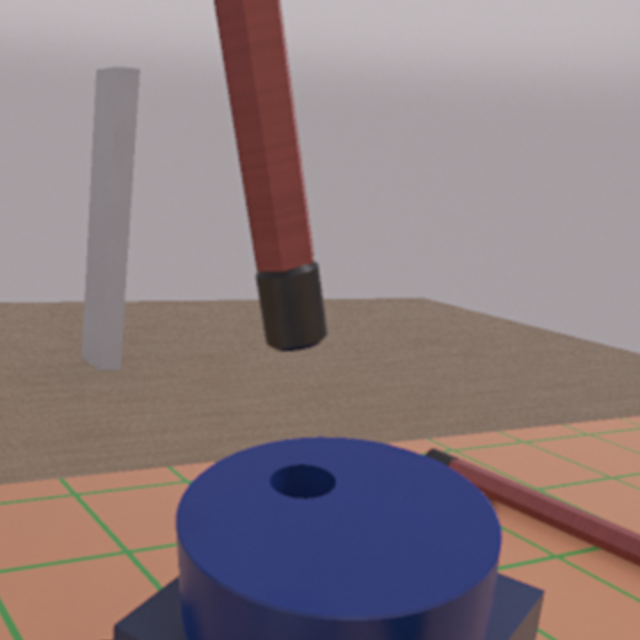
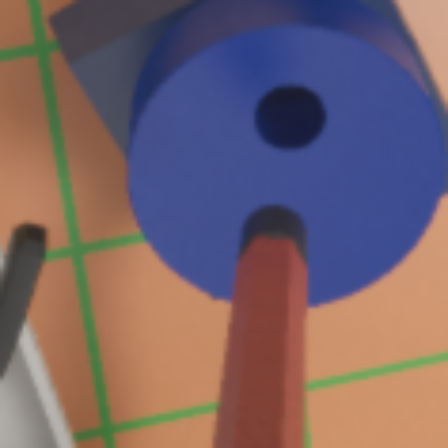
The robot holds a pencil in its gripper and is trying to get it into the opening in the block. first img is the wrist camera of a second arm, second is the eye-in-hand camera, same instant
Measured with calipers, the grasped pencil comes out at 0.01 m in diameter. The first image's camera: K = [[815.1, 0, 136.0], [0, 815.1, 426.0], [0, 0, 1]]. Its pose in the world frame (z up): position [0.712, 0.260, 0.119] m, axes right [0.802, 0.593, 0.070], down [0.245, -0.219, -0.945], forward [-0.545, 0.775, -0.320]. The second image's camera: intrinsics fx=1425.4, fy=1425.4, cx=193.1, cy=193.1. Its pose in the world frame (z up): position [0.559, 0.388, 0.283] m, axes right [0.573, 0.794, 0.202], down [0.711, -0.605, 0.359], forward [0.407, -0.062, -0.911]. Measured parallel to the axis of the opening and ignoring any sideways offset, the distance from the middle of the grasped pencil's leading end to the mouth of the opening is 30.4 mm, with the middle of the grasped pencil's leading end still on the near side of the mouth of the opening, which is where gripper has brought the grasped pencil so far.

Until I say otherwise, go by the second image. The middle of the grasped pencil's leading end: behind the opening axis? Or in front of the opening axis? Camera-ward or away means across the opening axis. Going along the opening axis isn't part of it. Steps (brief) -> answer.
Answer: The second image: leading end at (274, 233), opening at (290, 117)
The first image: leading end at (297, 343), opening at (302, 481)
Let g be the gap along the axis, d the offset away from the second image's camera, and s the offset to the right in the second image
s ≈ -5.1 mm
In the second image it looks 16.8 mm out along the axis: 0.42 g + 0.91 d + 0.02 s = 16.8
In the first image it looks 22.2 mm out along the axis: 0.85 g - 0.42 d + 0.33 s = 22.2
Solving: g = 30.4 mm, d = 4.6 mm
Answer: behind
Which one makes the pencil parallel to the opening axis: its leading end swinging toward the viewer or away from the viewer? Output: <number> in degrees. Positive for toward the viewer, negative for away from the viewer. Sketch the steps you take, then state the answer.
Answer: Leading end at (274, 233)
50 mm back along its center line: (263, 385)
If it were straight, that would be at (299, 437)
The difference has a component of 52.2 px toward the viewer
At about 6.87 px/mm, that's 52.2 / 6.87 = 7.6 mm
Its rear end leans asin(7.6 / 50) = 9° that way, so its leading end points away from the viewer
Answer: 9
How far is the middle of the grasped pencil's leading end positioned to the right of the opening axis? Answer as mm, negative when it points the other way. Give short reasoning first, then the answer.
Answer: Leading end at (274, 233), opening at (290, 117)
Gap along the axis ≈ 30.4 mm
Pushed straight in, it lands at (263, 146)
Its miss has a component of 30.0 px to the left
Scale that way ≈ 5.94 px/mm
Offset = 30.0 / 5.94 = 5.1 mm
Answer: -5.1
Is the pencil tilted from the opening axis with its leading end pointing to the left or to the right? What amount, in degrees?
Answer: right, 4°
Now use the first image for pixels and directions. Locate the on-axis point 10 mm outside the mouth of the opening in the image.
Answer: (303, 433)
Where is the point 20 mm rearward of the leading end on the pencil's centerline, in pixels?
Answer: (279, 219)
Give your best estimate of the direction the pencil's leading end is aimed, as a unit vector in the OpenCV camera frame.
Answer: [0.21, 0.91, 0.36]
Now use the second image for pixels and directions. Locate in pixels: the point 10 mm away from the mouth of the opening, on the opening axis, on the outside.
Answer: (294, 143)
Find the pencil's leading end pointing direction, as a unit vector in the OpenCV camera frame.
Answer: [0.08, -0.33, 0.94]
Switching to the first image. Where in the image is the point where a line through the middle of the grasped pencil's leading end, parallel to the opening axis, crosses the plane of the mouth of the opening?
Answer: (295, 500)
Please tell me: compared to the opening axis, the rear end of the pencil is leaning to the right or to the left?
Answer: left
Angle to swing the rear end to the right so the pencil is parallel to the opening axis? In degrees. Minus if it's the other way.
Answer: 8
